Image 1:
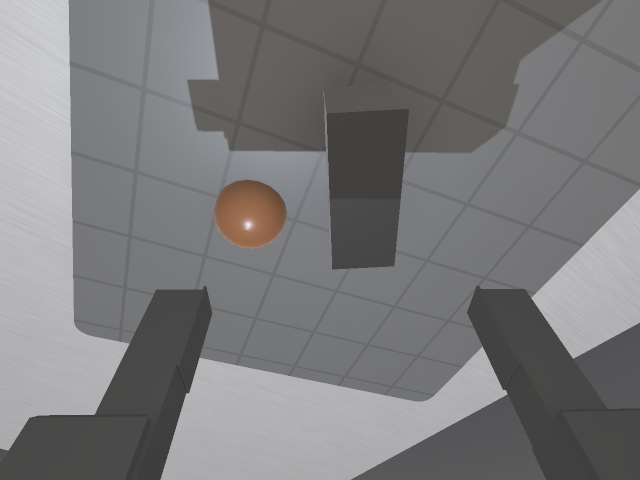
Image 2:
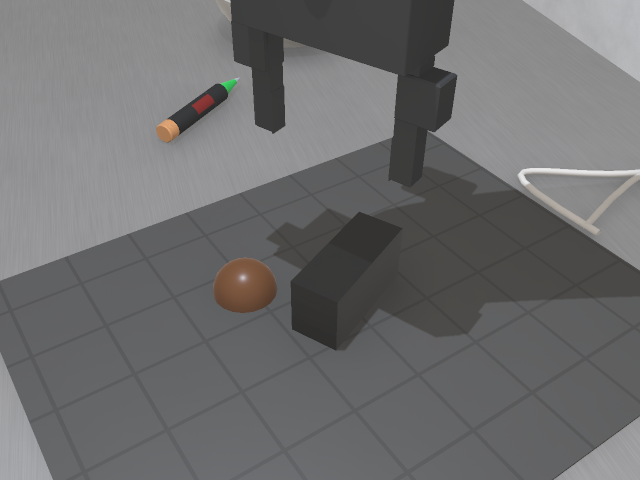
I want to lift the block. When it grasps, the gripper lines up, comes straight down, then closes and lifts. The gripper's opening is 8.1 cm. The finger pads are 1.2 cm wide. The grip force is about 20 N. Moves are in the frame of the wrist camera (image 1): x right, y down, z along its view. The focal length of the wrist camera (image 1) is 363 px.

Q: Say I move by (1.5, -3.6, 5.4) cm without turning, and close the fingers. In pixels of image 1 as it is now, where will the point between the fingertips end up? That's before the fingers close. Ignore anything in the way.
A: (367, 201)

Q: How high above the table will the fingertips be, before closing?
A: 4.4 cm

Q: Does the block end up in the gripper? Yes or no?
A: No

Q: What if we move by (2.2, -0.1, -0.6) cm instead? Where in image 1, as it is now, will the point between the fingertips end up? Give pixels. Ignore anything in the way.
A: (420, 298)

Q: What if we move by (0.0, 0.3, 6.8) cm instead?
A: (333, 282)

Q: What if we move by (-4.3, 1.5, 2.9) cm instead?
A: (226, 324)

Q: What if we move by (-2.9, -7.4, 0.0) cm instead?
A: (248, 58)

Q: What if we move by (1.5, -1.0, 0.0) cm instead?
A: (388, 268)
